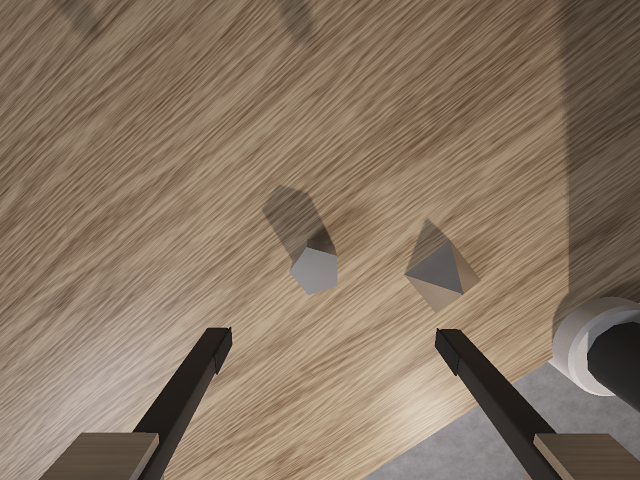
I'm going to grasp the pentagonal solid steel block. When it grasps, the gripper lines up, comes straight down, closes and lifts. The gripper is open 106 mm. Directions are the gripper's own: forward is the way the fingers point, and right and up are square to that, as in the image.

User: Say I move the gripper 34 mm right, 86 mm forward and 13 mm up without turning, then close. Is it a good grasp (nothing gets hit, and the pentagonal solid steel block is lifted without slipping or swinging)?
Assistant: No.

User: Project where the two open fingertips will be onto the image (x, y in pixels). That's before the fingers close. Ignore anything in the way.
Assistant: (304, 262) and (434, 263)

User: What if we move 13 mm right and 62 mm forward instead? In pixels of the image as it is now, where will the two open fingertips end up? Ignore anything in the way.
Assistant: (275, 289) and (419, 290)

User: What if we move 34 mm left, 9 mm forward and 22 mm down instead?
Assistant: (178, 362) and (366, 363)

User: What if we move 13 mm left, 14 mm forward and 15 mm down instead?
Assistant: (217, 345) and (399, 347)

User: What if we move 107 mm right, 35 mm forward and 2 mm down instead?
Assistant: (414, 310) and (576, 311)

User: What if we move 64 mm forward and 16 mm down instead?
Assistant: (258, 308) and (398, 309)

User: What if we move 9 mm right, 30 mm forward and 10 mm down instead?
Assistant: (261, 324) and (428, 325)

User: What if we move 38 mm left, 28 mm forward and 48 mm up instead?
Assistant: (176, 232) and (360, 234)
